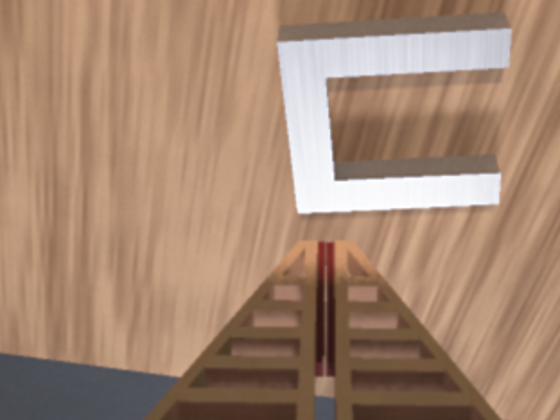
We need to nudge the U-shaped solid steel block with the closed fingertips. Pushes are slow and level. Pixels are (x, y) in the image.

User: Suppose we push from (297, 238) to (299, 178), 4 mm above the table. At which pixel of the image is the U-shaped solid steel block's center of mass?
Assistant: (374, 120)

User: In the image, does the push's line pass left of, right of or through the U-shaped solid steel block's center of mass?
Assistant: Left of it

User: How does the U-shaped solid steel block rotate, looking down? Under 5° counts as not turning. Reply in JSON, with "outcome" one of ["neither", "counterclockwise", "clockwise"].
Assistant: {"outcome": "clockwise"}
